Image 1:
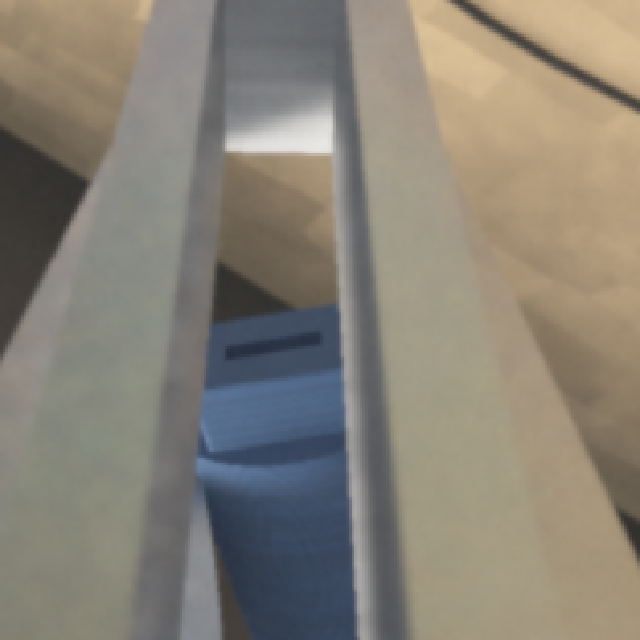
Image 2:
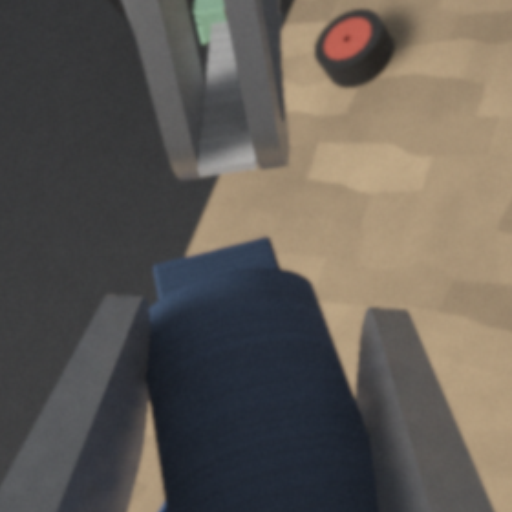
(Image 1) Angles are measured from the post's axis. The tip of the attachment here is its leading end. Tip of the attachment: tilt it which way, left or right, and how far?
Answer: 13.2° to the right

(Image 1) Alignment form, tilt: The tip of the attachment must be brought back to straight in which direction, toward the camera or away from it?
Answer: The tip must be brought back 2.6° toward the camera.

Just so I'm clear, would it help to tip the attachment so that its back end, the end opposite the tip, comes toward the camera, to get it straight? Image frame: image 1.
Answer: No

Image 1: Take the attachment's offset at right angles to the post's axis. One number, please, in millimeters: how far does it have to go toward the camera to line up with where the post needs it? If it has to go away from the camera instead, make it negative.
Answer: -1.5 mm
